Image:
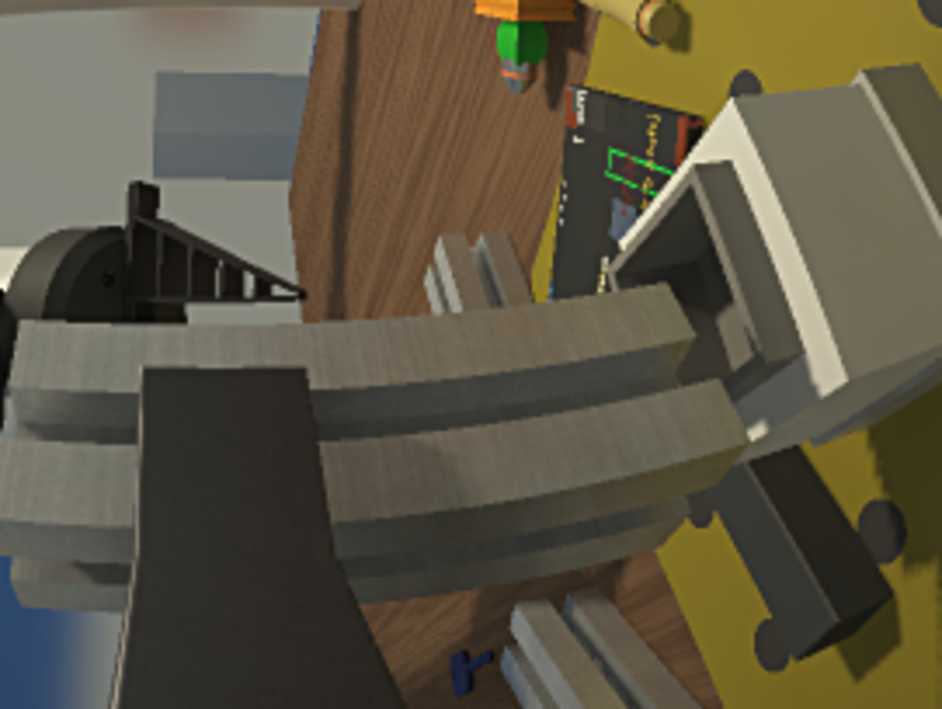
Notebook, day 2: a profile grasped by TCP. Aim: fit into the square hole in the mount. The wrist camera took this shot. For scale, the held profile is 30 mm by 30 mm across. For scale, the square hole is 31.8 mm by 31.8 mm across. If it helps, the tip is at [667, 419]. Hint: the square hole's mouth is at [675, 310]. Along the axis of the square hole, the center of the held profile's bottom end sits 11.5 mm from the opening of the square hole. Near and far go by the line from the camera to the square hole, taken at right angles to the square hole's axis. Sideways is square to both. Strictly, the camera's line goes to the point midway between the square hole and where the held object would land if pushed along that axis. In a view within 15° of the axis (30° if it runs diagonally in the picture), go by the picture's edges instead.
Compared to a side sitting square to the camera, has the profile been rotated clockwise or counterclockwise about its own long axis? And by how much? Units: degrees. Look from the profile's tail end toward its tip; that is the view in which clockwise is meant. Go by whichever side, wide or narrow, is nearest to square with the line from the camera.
Counterclockwise, 29°
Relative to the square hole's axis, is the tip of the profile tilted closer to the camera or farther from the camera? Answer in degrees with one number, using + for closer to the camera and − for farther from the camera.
1
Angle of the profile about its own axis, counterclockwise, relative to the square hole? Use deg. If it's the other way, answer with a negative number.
17
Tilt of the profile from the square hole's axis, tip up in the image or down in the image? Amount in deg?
Up, 1°
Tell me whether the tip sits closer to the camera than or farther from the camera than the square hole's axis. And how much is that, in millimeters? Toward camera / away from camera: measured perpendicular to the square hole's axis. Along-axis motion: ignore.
Closer, 12 mm
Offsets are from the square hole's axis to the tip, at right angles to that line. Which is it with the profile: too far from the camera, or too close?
Too close to the camera, 12 mm.
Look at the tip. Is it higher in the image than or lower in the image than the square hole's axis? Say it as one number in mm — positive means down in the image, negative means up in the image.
17
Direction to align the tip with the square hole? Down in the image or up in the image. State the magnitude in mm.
Up, 17 mm
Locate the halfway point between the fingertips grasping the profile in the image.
[213, 451]
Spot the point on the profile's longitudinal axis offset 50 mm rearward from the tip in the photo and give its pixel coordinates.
[337, 471]
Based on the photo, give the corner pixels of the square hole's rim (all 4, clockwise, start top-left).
[691, 182], [753, 356], [654, 426], [613, 273]
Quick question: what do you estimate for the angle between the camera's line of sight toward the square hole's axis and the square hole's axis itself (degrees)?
56°
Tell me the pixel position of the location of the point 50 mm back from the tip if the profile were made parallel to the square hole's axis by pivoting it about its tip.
[338, 467]
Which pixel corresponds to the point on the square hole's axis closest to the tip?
[618, 321]
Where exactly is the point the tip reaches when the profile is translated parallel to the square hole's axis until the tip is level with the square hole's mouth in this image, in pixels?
[727, 403]
